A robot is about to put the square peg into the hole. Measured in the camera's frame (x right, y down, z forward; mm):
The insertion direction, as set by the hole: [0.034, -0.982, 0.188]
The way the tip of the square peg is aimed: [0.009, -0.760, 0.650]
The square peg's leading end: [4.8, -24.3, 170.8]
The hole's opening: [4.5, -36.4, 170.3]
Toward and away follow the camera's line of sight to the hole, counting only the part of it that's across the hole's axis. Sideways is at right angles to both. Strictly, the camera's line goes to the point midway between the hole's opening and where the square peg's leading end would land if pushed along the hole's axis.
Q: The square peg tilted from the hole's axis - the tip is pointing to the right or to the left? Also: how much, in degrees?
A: left, 2 degrees
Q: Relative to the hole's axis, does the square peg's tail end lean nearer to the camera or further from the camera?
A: nearer
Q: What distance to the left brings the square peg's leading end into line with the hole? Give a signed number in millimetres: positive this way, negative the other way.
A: 0.7
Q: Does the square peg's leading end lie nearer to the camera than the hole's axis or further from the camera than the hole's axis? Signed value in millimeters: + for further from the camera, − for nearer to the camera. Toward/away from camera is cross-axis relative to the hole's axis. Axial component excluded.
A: 2.8
